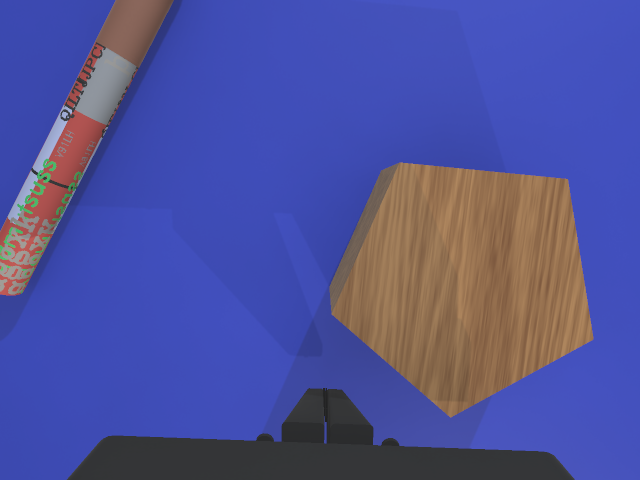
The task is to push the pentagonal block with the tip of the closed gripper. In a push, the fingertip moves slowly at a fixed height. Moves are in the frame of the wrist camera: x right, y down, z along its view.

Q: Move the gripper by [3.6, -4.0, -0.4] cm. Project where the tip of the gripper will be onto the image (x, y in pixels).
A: [418, 294]

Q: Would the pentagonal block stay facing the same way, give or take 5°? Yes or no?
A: Yes

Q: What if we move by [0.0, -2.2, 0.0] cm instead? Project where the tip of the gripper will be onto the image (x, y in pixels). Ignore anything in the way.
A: [324, 338]

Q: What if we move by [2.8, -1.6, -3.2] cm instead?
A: [413, 379]

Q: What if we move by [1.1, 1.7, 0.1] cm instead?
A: [351, 435]
